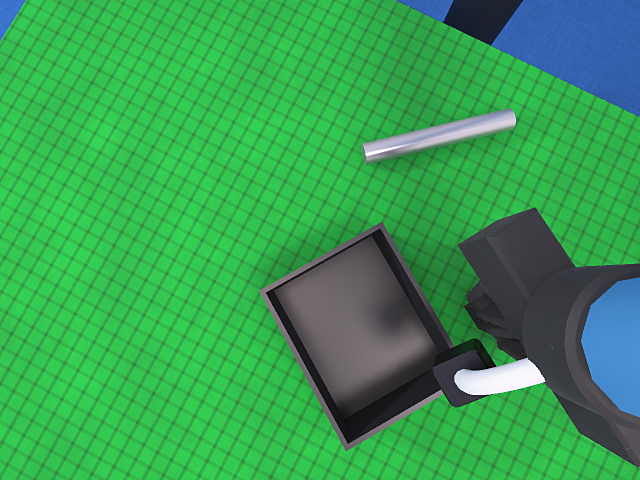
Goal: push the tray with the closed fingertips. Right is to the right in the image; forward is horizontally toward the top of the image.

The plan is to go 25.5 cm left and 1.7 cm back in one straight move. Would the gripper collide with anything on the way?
Yes.
